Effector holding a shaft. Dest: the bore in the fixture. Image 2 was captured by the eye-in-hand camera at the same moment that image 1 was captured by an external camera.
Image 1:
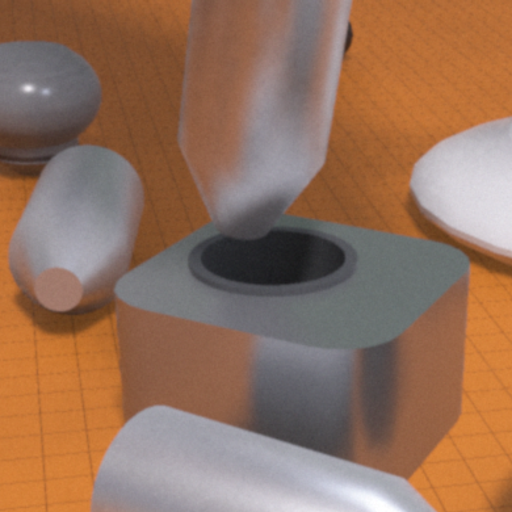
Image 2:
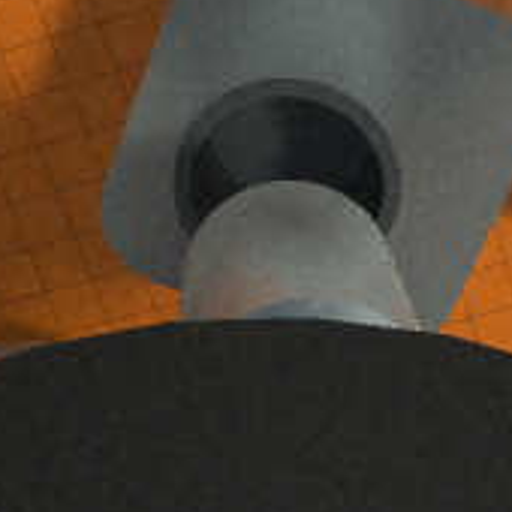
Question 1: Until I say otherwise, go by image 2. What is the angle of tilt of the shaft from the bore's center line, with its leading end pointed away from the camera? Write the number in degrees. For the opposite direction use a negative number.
9

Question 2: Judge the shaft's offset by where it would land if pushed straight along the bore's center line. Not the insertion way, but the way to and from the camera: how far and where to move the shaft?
5.6 mm closer to the camera

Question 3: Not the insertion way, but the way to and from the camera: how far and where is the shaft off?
5.6 mm too far from the camera

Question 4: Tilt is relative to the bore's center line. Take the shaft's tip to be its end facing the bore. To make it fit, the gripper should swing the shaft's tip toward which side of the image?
Right

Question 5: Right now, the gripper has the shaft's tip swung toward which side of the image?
Left
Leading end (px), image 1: [241, 226]
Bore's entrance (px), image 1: [273, 256]
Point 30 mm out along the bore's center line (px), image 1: [271, 88]
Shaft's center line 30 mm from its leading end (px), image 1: [263, 62]
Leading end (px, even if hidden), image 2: [282, 245]
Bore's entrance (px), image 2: [286, 188]
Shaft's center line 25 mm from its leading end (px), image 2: [292, 313]
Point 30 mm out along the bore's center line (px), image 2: [275, 299]
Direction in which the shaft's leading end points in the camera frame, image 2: [-0.05, -0.15, 0.99]
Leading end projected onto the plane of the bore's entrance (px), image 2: [284, 227]
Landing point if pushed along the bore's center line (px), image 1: [242, 254]
